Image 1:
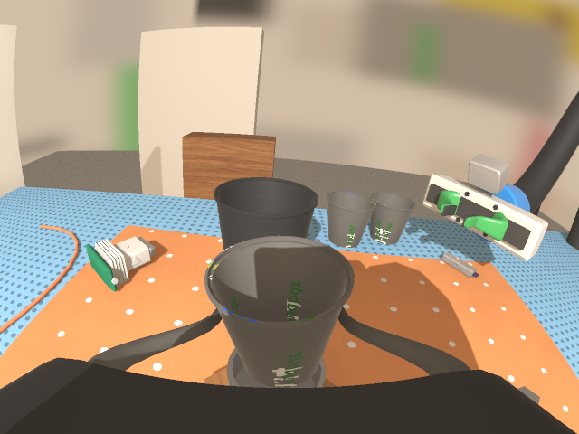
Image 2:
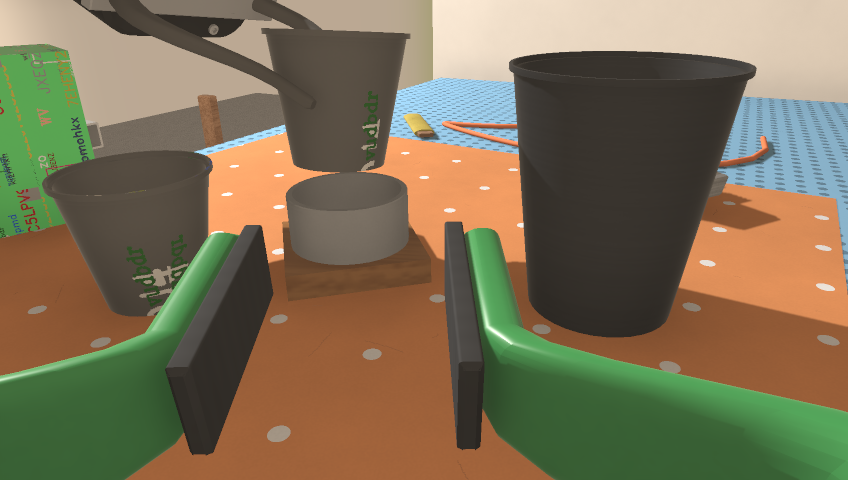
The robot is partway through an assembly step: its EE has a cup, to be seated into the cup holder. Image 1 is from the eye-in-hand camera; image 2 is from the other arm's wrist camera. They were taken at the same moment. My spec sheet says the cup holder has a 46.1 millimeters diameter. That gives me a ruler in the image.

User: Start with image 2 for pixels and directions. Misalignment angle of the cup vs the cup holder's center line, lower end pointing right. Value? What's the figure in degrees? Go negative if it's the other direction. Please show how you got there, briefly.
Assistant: Lower end at (339, 162)
50 mm back along its center line: (337, 35)
If it were straight, that would be at (329, 35)
The difference has a component of 7.9 px right
At about 2.63 px/mm, that's 7.9 / 2.63 = 3.0 mm
Its top leans asin(3.0 / 50) = 3° that way, so its lower end points left
So: -3

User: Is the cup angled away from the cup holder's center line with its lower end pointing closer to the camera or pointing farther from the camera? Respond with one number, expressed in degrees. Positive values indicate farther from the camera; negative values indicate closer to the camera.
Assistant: -4

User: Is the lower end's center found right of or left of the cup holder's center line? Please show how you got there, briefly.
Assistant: Lower end at (339, 162), cup holder at (347, 189)
Gap along the axis ≈ 12.1 mm
Pushed straight in, it lands at (341, 189)
Its miss has a component of 6.0 px left
Scale that way ≈ 2.38 px/mm
Offset = 6.0 / 2.38 = 2.5 mm
So: left

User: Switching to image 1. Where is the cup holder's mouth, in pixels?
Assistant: (276, 366)

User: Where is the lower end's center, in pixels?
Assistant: (281, 356)

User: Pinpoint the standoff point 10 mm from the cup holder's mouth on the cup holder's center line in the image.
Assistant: (278, 355)

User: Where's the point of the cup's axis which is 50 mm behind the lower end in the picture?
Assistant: (279, 274)

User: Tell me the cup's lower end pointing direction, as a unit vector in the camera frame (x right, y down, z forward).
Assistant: [0.00, 0.91, 0.41]

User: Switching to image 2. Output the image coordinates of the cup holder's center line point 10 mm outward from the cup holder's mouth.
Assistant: (345, 166)

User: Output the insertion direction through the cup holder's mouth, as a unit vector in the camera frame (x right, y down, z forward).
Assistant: [0.02, 0.92, 0.40]

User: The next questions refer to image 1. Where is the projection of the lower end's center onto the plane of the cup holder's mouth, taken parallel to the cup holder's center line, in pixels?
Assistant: (279, 370)

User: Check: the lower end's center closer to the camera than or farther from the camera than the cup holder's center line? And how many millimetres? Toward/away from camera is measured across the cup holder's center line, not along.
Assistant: closer, 2.0 mm

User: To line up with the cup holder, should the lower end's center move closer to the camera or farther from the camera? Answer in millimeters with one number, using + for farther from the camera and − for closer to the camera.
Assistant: 2.0
